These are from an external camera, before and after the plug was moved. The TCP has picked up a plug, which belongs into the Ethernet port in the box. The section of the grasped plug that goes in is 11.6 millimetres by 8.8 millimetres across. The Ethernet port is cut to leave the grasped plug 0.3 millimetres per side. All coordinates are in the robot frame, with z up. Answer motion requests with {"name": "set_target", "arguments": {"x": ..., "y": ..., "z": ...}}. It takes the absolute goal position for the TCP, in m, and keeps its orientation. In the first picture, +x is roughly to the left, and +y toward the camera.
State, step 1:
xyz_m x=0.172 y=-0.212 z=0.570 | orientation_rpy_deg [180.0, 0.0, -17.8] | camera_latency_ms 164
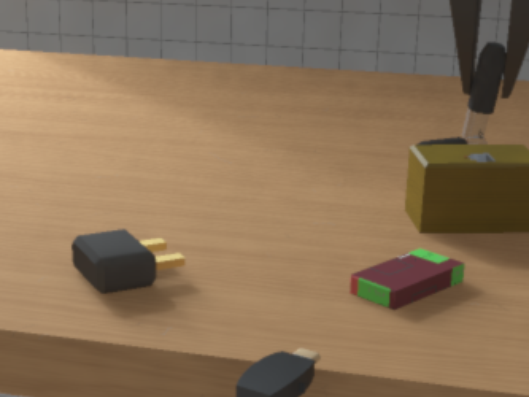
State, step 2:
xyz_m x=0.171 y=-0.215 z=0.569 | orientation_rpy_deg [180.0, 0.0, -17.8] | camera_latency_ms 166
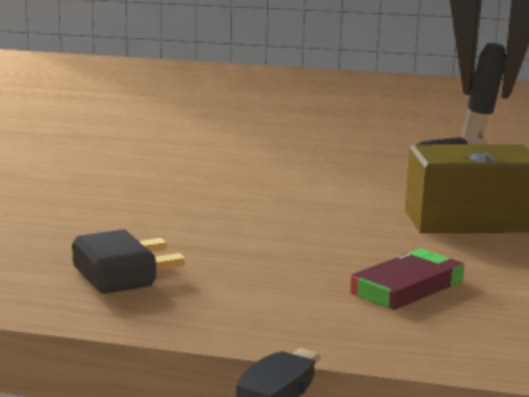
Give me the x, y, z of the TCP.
x=0.171 y=-0.215 z=0.569
